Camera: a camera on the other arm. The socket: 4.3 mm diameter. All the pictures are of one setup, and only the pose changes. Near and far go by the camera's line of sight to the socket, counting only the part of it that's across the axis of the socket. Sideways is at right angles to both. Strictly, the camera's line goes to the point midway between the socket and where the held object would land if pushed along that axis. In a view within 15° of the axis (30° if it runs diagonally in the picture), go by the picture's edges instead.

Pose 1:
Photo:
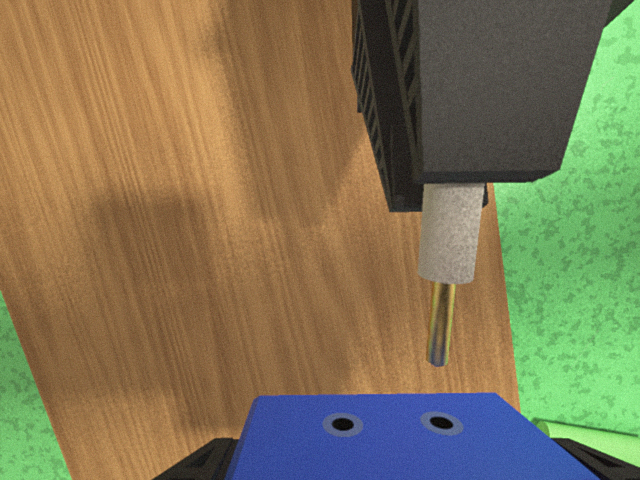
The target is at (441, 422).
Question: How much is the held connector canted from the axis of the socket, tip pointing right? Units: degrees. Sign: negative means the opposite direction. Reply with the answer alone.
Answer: -5
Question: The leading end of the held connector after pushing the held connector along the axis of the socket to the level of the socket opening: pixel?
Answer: (436, 421)
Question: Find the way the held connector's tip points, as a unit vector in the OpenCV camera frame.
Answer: [0.00, 0.98, 0.22]
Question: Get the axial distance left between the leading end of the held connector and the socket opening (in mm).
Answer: 11

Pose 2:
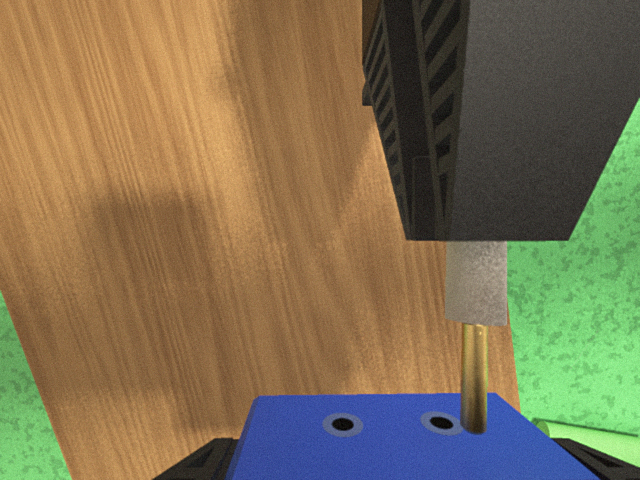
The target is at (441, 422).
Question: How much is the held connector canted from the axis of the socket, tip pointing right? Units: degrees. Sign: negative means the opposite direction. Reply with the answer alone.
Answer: -1
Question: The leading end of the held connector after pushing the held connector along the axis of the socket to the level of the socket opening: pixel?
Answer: (473, 452)
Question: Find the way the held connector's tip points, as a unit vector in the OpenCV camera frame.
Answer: [-0.06, 0.99, -0.09]
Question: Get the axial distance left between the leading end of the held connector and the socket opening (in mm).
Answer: 4
